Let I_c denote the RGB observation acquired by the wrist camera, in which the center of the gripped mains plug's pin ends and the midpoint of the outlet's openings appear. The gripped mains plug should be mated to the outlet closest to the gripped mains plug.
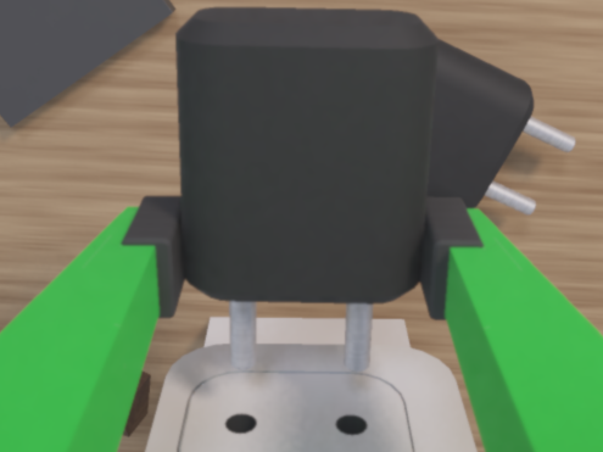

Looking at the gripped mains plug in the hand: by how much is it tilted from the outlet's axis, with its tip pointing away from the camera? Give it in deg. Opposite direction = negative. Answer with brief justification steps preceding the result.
If it were straight, the gripped mains plug would be seen about 56° from end-on
It's seen about 56° from end-on
Its back end leans 56 - 56 = 0°
Final answer: 0
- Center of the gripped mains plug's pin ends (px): [299, 365]
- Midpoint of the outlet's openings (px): [296, 424]
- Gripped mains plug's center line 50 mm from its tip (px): [306, 71]
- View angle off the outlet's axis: 52°
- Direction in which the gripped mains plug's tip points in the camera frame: [-0.02, 0.94, 0.34]
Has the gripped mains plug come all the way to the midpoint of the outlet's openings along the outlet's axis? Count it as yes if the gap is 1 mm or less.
No
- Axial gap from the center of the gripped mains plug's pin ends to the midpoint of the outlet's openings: 11.7 mm
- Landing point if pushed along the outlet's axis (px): [299, 423]
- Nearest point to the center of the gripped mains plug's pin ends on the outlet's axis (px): [296, 366]
